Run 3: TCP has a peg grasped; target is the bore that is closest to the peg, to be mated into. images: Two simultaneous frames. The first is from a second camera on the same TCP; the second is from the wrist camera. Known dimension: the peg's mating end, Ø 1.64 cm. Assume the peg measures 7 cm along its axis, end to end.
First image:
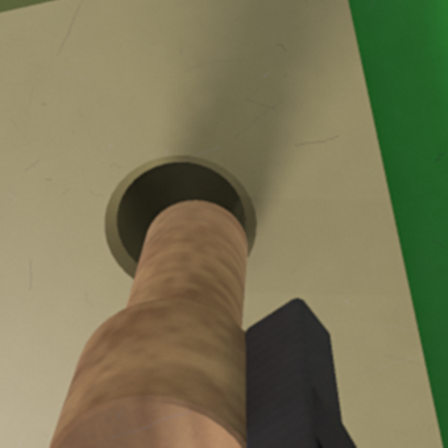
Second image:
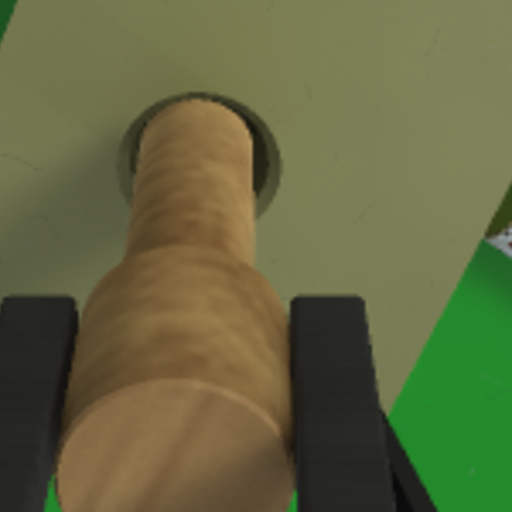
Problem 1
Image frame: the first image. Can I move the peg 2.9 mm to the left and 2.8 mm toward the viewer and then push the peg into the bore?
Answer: Not yet. Swing the peg's back end 2° to the right and 3° away from the viewer, pivoting on its leading end. Then make that move, and push it straight in.
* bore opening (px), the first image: x=180, y=226
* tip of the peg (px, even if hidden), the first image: x=197, y=245
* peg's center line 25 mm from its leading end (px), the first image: x=184, y=314
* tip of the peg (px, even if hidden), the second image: x=196, y=145
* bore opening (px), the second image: x=199, y=168
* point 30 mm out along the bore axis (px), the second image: x=191, y=272
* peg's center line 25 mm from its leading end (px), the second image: x=190, y=237
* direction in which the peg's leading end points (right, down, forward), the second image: [-0.03, -0.37, 0.93]
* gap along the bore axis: 0.6 mm
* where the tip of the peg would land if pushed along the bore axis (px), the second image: x=196, y=143
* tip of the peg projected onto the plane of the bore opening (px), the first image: x=197, y=243
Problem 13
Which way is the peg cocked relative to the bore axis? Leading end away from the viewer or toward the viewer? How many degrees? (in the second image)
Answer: 3° toward
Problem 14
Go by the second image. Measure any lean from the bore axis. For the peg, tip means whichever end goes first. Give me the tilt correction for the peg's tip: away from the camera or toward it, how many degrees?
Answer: Away from the camera, 3°
